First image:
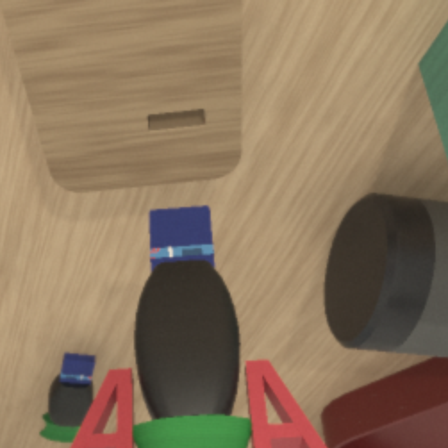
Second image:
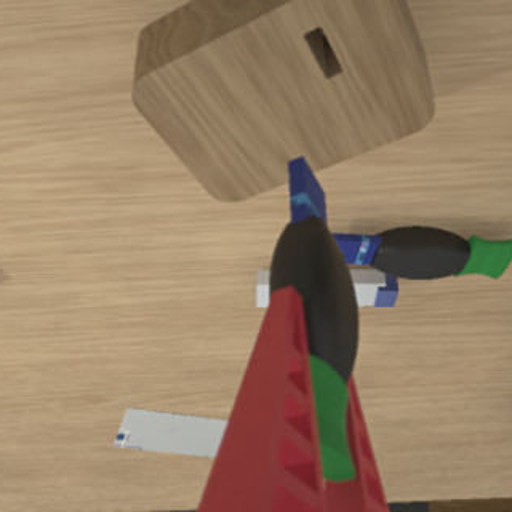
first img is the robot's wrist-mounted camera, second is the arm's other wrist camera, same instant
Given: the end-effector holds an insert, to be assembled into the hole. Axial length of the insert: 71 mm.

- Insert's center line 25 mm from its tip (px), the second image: [312, 262]
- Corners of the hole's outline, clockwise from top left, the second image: [303, 35], [321, 26], [344, 72], [326, 79]
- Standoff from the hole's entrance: 39 mm
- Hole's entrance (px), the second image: [324, 54]
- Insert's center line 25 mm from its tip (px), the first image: [184, 302]
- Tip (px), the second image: [307, 176]
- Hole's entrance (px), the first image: [176, 120]
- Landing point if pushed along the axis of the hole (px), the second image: [300, 66]
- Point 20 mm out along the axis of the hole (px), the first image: [179, 176]
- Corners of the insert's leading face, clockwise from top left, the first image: [150, 209], [208, 205], [208, 216], [151, 221]
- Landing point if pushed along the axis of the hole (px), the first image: [172, 97]
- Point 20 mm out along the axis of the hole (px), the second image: [328, 108]
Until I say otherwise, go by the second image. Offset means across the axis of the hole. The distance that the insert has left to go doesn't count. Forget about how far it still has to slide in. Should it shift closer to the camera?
Yes
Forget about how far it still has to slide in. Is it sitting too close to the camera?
No
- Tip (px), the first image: [179, 213]
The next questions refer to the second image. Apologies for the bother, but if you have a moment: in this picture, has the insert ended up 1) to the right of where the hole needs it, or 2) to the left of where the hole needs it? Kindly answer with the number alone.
2
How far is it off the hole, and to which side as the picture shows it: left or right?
6 mm to the left
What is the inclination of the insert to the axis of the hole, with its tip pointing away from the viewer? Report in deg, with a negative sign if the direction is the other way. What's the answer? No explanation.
0.0
